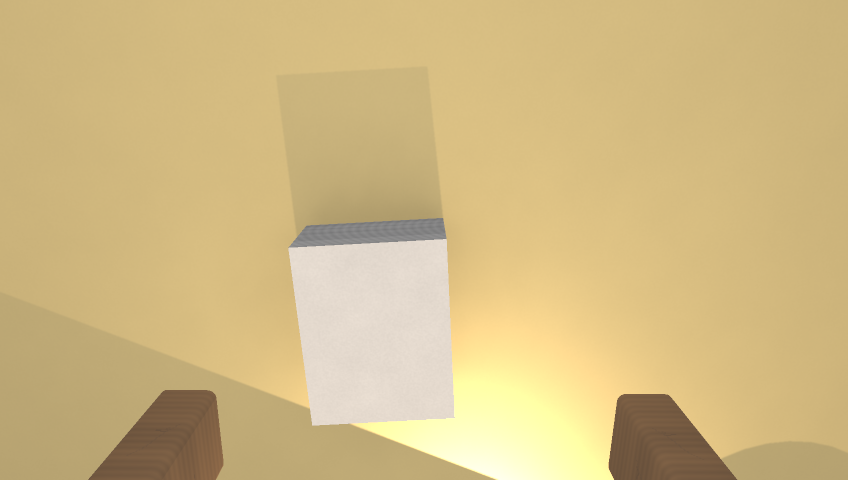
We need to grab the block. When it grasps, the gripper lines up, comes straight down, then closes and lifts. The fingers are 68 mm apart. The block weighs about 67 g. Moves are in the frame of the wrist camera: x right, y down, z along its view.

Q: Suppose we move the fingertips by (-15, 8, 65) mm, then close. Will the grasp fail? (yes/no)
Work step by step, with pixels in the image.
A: Open fingertips: (255, 378) and (484, 380)
Their height above the table: 36 mm
Way in: clear.
Between the pads: nothing. They close 10 mm short of it.
Answer: yes
